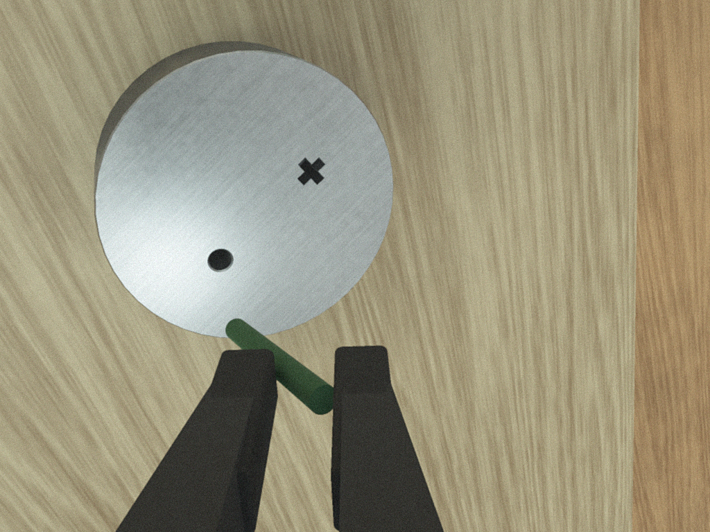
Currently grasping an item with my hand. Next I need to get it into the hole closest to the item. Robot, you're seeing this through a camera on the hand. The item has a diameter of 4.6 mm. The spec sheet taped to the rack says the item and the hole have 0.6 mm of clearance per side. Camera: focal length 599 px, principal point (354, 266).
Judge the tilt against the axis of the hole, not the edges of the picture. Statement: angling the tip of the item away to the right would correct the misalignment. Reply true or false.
true

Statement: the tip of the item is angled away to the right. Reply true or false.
false

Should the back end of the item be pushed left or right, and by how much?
Left, 11°

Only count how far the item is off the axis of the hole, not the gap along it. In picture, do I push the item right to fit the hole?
Yes

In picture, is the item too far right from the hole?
No

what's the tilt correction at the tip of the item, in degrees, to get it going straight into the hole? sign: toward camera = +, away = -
+11°

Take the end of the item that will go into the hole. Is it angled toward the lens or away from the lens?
Away from the lens

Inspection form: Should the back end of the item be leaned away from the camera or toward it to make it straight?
The back end should be leaned 11° away from the camera.

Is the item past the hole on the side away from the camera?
Yes

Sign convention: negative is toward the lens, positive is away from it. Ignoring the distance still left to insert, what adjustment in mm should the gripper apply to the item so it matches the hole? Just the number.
-0.9
